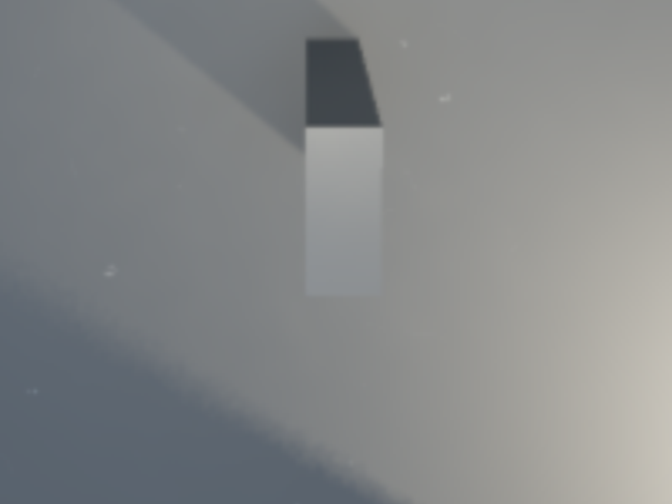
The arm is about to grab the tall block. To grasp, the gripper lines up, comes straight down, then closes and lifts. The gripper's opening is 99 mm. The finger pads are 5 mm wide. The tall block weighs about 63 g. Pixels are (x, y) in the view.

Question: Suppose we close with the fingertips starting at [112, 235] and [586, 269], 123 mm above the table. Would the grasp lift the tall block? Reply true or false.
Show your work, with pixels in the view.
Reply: Way in: clear.
Between the pads: nothing. They close 8 mm short of it.
Answer: false
